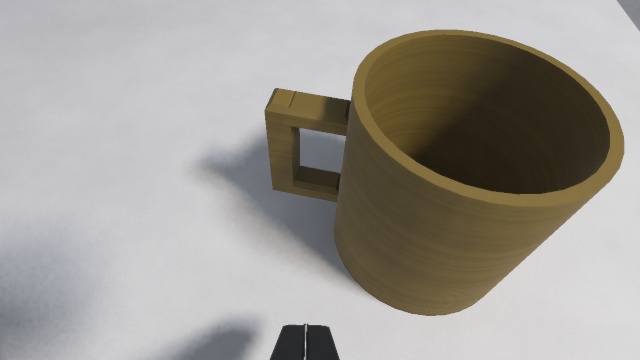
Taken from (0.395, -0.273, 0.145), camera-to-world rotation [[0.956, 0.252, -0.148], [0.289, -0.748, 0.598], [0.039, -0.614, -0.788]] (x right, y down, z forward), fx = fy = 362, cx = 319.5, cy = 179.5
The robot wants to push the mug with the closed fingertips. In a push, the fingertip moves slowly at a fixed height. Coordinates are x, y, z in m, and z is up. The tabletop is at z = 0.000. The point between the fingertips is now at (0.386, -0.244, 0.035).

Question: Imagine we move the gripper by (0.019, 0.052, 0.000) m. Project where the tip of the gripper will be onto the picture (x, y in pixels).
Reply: (398, 205)

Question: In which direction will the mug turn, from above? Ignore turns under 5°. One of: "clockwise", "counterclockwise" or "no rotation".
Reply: no rotation

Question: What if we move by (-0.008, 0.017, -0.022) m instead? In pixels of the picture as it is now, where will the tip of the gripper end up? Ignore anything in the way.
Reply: (297, 294)

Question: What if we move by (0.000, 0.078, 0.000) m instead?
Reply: (364, 145)

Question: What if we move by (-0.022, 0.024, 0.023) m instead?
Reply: (260, 201)

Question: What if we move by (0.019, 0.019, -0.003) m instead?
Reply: (380, 292)
